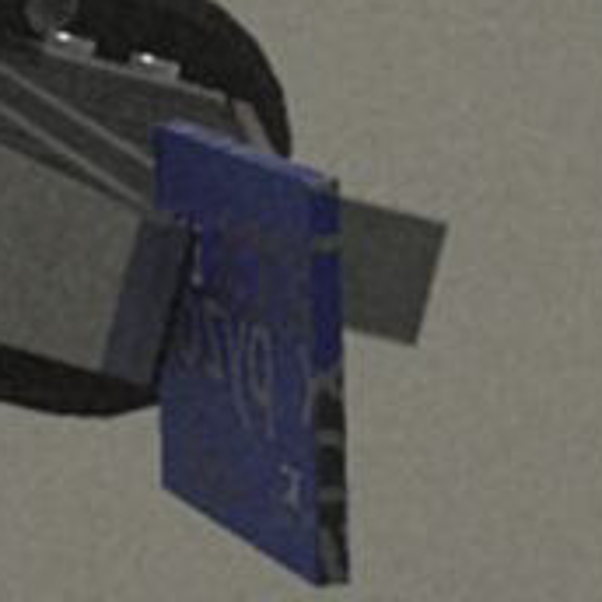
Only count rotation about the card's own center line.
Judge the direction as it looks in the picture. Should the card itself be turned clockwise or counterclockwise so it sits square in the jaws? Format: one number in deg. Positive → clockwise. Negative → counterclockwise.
+17.6
